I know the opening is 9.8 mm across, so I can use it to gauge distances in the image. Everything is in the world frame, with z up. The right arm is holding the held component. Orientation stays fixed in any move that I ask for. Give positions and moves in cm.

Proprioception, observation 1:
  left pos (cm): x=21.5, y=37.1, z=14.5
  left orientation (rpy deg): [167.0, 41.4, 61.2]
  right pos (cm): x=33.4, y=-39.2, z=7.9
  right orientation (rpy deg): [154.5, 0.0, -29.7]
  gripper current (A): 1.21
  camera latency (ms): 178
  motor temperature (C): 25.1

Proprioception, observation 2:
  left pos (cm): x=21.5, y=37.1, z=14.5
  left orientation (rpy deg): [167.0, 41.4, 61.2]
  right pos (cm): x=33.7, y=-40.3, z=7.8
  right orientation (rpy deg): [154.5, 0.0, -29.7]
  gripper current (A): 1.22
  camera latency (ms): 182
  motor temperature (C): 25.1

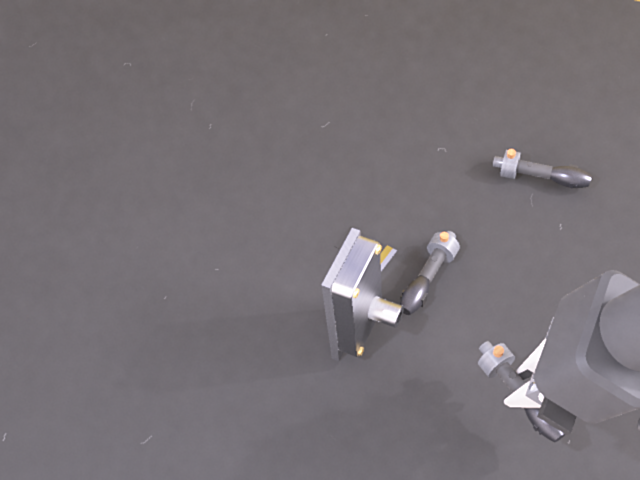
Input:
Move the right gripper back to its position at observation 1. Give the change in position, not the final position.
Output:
x=-0.3, y=1.1, z=0.1
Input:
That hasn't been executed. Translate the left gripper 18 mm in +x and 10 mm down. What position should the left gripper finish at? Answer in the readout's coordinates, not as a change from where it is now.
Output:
x=23.3, y=37.1, z=13.5
